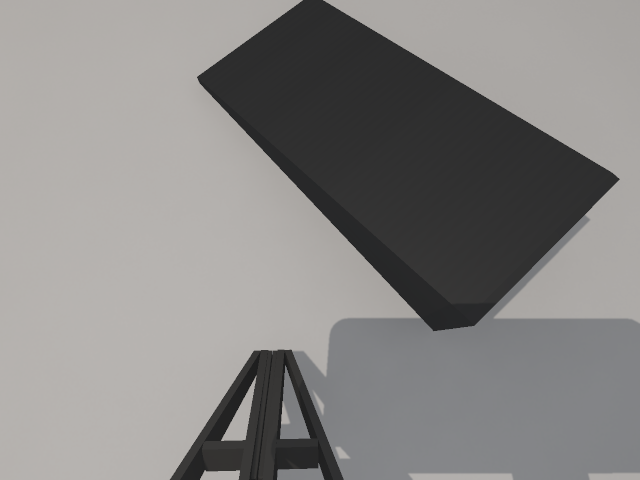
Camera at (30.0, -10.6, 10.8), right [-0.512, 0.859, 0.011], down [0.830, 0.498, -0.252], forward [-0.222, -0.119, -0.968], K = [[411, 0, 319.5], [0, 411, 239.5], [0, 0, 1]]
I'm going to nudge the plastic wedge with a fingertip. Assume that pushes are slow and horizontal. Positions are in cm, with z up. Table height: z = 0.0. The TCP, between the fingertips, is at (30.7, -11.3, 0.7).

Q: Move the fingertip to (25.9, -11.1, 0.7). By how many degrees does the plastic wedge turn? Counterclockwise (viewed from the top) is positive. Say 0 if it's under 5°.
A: 0

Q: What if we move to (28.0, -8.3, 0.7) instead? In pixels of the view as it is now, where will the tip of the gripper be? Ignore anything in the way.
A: (437, 320)

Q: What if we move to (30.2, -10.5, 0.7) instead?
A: (313, 356)
